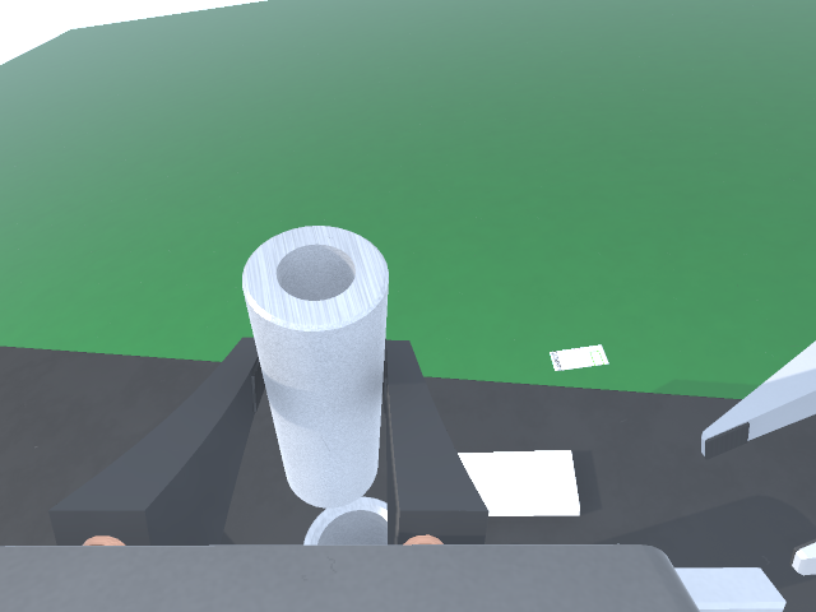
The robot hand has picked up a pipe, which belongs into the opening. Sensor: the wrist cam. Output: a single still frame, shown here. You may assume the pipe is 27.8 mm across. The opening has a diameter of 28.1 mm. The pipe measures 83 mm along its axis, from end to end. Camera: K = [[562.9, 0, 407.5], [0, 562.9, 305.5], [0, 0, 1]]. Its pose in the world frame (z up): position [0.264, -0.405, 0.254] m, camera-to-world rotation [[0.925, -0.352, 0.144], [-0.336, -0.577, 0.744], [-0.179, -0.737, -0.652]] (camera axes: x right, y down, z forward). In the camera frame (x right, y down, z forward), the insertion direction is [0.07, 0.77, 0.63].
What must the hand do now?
Tilt the pipe's rear end 4.3° to the left and 12.0° further from the camera, pivoting on its tip. Move the pipe 0.9 mm to the right and 3.7 mm nearer to the camera. Then push it straight in.
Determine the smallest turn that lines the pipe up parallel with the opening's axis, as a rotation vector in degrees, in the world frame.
[-12, -4, 1]
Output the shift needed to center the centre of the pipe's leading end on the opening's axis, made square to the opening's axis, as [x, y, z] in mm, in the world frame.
[0.8, -3.8, -0.1]
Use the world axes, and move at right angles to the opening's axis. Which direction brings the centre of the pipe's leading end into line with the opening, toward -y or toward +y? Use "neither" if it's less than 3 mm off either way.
-y
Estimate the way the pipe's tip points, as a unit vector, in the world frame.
[-0.18, 0.21, -0.96]
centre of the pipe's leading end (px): [332, 462]
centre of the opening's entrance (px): [355, 544]
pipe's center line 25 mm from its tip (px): [328, 421]
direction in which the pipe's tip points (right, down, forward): [-0.07, 0.65, 0.76]
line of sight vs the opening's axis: 29.2°
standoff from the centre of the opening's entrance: 42.6 mm
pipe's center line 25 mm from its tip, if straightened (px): [317, 408]
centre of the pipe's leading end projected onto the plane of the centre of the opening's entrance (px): [350, 535]
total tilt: 12.7°
